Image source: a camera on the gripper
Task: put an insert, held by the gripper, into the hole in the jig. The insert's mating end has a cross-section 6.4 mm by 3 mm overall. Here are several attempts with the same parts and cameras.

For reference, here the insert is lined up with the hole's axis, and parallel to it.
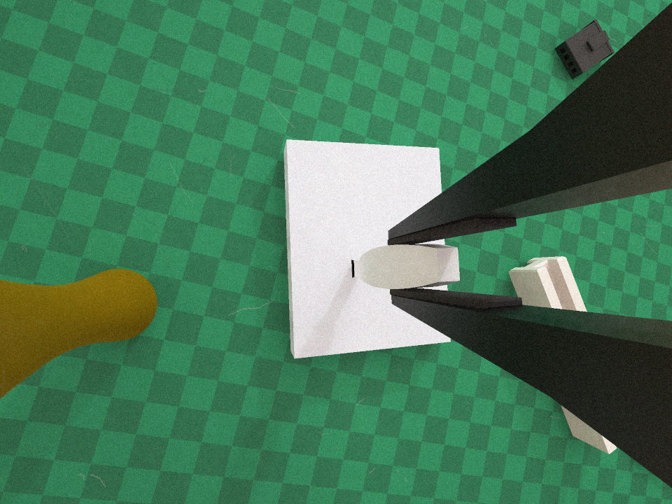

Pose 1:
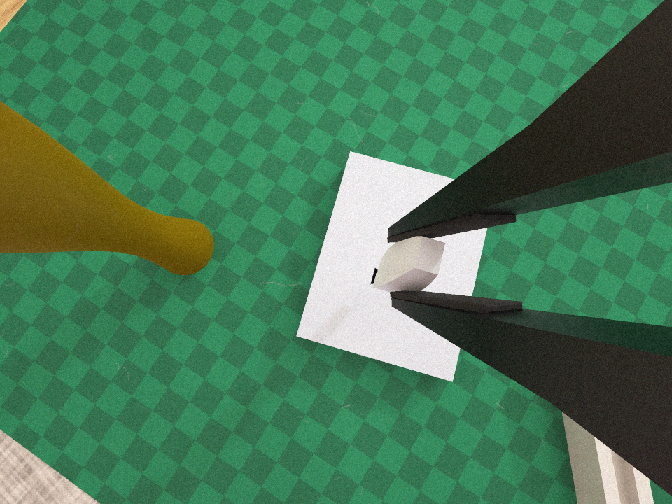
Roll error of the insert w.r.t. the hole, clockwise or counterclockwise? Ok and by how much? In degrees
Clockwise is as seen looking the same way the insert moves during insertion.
0°

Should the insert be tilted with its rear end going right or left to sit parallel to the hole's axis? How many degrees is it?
left, 3°

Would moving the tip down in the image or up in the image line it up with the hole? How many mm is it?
up, 2 mm

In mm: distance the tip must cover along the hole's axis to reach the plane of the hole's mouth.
Hard to tell when looking along the axis: roughly 0 to 12 mm. A side view would help.

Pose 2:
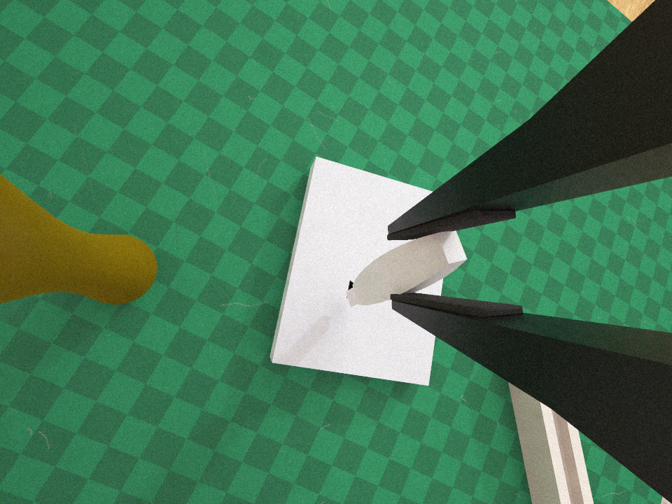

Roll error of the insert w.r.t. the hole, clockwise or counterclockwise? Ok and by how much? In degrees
counterclockwise, 25°

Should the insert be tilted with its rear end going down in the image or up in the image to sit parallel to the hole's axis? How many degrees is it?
down, 12°

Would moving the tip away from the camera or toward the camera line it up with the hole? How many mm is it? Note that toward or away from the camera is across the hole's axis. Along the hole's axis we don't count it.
away, 3 mm
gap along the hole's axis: 6 mm

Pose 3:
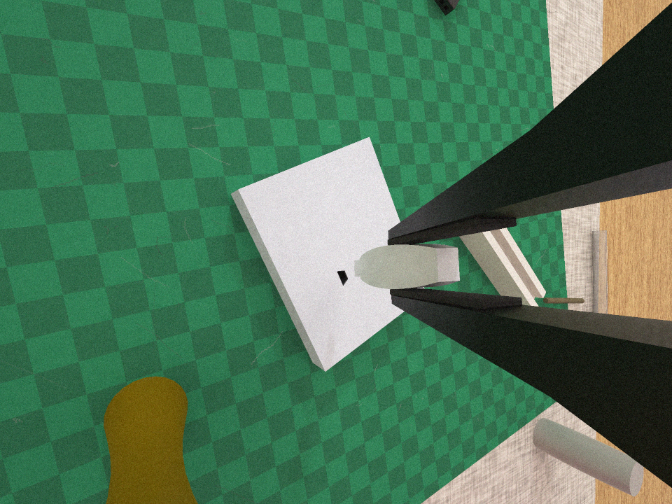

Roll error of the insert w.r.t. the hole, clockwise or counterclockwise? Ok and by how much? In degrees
clockwise, 25°

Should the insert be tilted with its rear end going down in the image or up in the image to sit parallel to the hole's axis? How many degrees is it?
down, 2°

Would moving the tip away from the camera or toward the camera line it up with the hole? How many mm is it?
away, 4 mm
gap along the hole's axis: 16 mm
